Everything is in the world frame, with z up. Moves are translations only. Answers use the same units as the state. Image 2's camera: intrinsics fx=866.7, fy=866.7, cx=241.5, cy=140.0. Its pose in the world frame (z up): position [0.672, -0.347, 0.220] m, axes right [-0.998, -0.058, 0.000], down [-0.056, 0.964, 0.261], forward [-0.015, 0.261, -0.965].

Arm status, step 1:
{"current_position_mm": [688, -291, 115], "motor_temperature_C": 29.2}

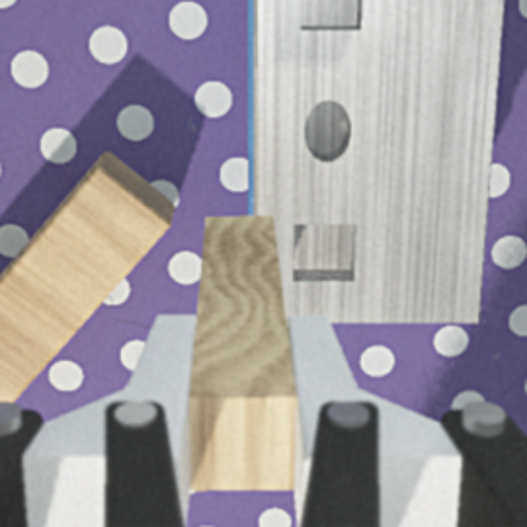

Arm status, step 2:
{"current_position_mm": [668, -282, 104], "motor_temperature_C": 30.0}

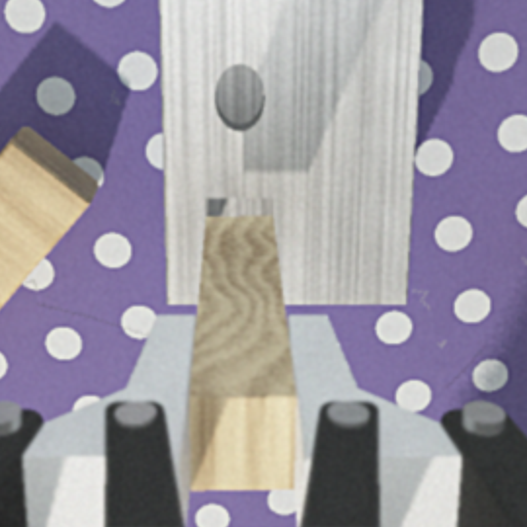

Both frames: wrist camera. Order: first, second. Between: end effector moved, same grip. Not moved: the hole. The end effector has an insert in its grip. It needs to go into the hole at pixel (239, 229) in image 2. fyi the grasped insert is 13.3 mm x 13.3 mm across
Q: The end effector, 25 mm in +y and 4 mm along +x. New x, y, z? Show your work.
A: Now at [668, -282, 104]
Move by [4, 25, 0]
x: 668 + 4 = 672
y: -282 + 25 = -257
z: 104 + 0 = 104
Answer: [672, -257, 104]

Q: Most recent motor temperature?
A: 30.0 C

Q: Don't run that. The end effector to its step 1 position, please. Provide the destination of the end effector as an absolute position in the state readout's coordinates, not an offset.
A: [688, -291, 115]

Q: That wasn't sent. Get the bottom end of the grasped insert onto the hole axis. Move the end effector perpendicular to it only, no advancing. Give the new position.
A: [668, -282, 104]
